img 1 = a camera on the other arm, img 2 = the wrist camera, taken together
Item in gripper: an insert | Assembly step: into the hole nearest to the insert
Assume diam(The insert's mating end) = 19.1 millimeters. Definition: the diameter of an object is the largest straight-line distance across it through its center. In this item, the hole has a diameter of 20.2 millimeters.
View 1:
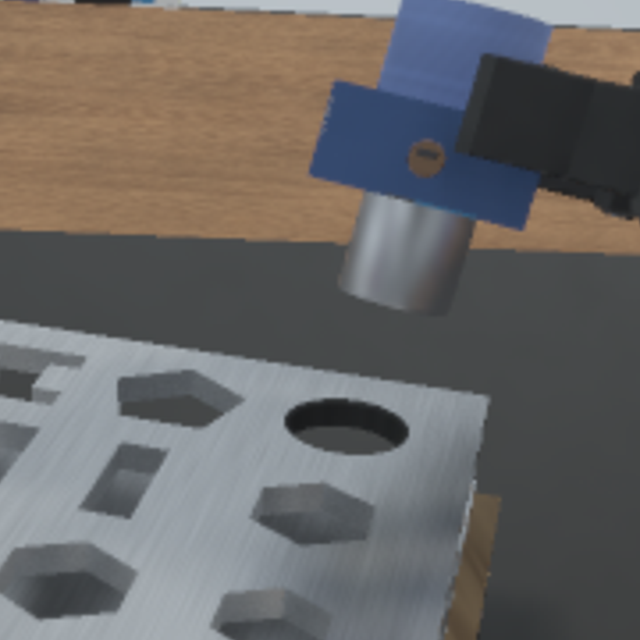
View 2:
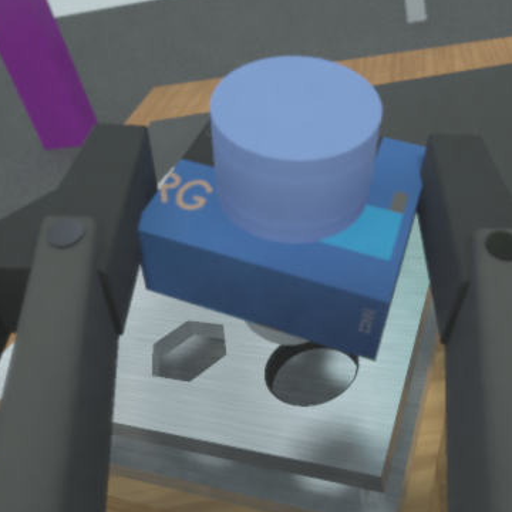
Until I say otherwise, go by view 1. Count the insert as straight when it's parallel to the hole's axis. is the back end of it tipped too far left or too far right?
right
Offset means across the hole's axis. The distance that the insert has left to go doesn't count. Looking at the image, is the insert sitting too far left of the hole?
No
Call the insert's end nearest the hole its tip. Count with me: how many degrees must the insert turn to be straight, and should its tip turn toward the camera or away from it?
16 degrees, away from the camera.
